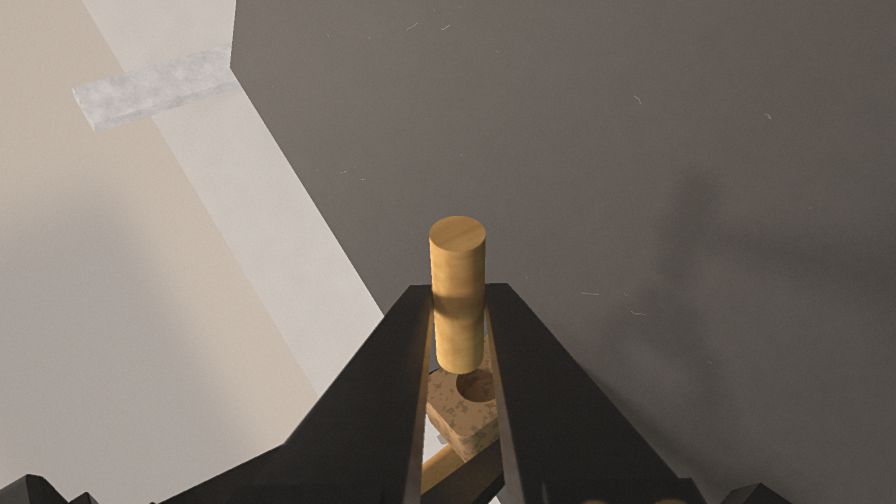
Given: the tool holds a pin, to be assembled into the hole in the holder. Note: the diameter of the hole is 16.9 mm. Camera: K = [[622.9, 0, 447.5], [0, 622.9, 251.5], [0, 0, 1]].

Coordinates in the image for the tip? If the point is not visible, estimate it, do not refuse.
[460, 354]
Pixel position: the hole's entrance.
[482, 380]
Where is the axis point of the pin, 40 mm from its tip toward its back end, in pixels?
[457, 254]
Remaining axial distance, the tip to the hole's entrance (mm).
14.9 mm
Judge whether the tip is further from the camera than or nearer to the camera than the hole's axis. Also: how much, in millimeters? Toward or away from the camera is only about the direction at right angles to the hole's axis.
Nearer, 0.8 mm
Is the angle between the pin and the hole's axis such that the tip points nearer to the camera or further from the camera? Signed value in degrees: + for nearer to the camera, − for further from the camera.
-4
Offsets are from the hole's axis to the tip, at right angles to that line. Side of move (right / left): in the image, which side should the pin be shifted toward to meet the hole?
Right
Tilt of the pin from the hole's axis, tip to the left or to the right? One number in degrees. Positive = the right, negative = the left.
-10
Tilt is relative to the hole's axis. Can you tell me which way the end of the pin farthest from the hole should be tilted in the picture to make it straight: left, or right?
Left
